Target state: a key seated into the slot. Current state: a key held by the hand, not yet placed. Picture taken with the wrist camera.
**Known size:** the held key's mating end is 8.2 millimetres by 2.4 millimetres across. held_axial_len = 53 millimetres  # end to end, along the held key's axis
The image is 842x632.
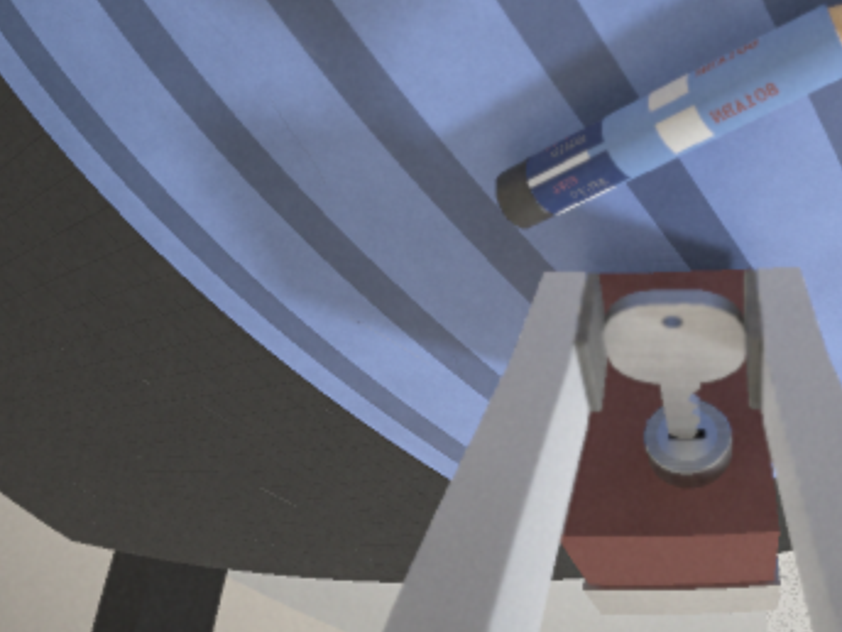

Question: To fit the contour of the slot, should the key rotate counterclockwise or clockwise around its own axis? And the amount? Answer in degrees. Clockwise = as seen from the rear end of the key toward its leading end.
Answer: counterclockwise, 1°
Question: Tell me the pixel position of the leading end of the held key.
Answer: (687, 434)
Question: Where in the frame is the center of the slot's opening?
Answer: (687, 434)
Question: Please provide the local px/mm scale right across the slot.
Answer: 4.3
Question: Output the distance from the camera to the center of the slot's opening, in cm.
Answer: 17.7 cm
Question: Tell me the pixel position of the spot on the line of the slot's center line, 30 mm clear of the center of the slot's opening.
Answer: (677, 367)
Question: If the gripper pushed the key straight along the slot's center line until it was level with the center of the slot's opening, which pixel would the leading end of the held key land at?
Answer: (687, 434)
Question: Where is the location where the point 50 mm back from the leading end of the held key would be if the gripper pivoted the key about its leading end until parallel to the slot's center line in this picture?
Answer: (669, 308)
